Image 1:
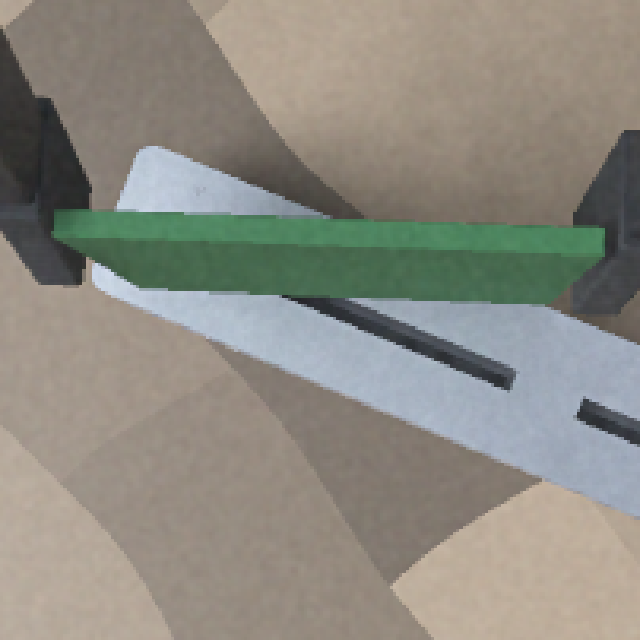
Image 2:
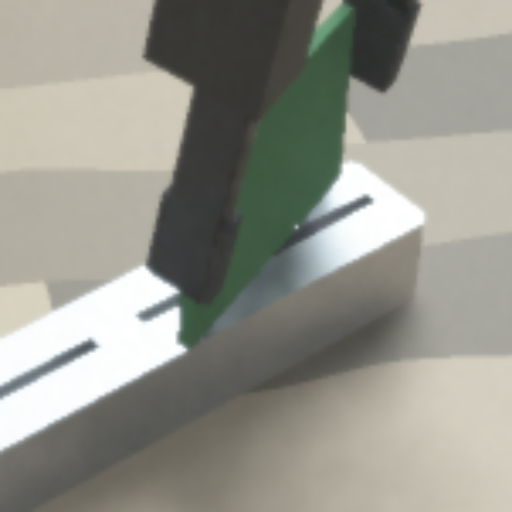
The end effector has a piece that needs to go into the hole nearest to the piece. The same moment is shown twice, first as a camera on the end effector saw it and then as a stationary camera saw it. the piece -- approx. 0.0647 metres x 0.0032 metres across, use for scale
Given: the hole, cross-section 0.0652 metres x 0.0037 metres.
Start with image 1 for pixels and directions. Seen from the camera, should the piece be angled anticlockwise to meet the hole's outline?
No
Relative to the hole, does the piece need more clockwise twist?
Yes.
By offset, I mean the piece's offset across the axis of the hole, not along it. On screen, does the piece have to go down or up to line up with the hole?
Down
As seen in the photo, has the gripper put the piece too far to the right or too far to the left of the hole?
It has put it too far to the right.
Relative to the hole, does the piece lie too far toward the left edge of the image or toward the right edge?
It lies too far toward the right edge.
